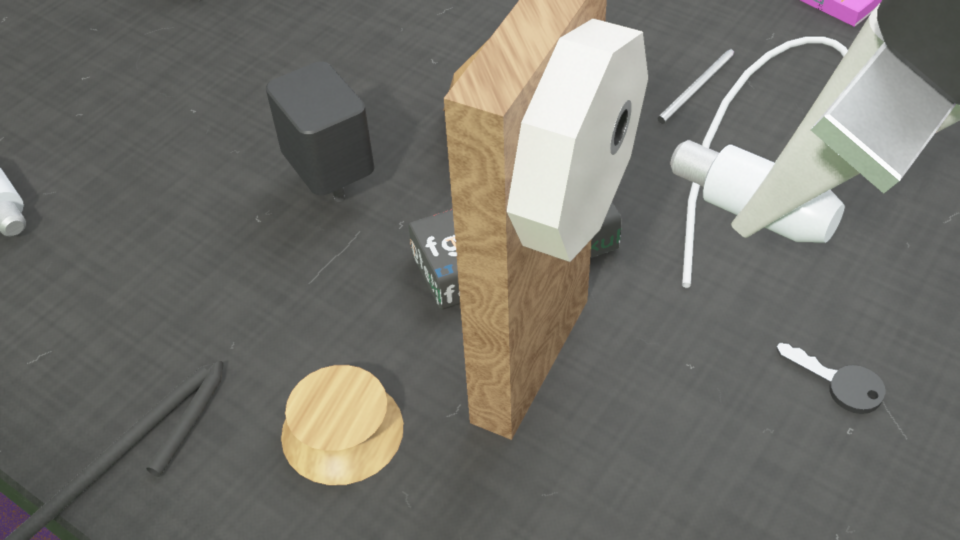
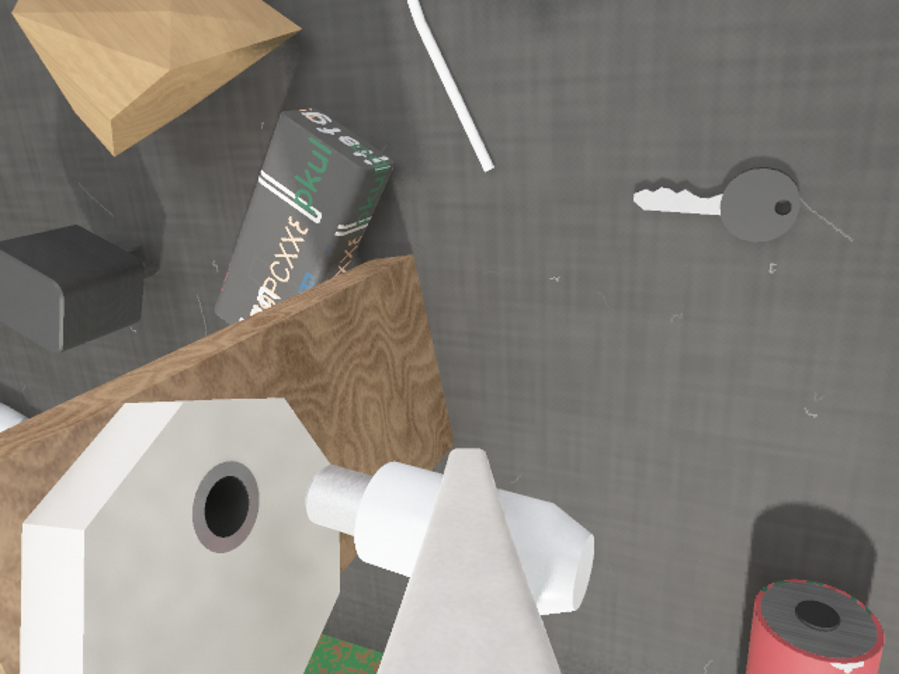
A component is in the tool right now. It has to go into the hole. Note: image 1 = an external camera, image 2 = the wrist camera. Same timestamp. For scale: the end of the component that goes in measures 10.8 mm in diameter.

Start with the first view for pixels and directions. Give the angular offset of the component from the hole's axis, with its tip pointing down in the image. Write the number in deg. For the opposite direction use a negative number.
-6
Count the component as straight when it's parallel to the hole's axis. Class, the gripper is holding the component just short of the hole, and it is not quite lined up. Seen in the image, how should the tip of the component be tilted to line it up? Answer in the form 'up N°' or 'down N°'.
down 6°
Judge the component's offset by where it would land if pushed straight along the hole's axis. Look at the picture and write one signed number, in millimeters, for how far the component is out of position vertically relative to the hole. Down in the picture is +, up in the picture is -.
+3 mm
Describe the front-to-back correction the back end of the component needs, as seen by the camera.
Leaning away from the camera
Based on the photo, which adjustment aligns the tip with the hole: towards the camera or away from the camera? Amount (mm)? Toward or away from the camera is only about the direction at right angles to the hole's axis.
towards, 4 mm
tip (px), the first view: [677, 155]
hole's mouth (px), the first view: [620, 127]
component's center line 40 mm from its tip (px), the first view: [801, 209]
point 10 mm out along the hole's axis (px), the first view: [652, 136]
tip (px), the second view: [317, 491]
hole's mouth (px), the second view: [227, 506]
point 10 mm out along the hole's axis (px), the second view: [268, 509]
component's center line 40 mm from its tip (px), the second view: [523, 553]
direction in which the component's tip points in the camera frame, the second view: [-0.90, -0.15, 0.42]
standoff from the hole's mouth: 18 mm
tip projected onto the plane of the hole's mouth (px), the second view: [244, 487]
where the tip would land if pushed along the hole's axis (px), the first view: [621, 138]
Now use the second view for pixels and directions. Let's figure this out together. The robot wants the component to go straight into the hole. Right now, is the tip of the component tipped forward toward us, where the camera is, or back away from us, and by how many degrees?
Forward toward us, 5 degrees.
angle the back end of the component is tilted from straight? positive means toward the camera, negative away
-5°
